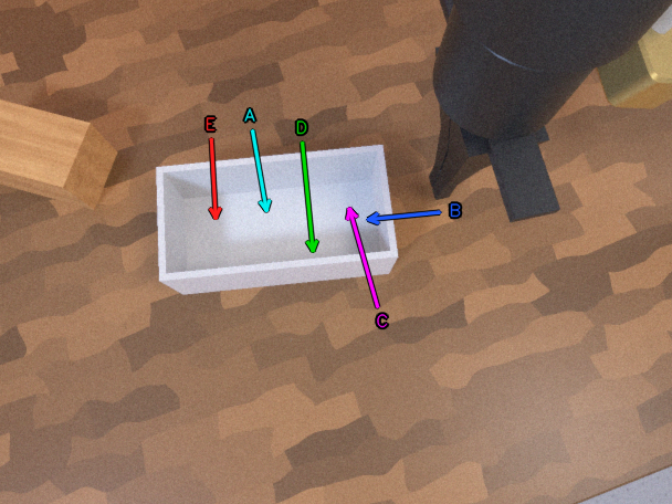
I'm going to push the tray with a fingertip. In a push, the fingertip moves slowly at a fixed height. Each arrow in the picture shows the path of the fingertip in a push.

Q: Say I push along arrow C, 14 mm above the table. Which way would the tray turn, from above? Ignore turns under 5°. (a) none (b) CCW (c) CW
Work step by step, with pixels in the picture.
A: The push goes from (377, 306) to (349, 209).
In the picture, it goes mostly up.
The center of mass is at (279, 225).
The push's line passes right of the center of mass.
Pushing up, right of the center of mass, turns it counterclockwise.
Answer: b
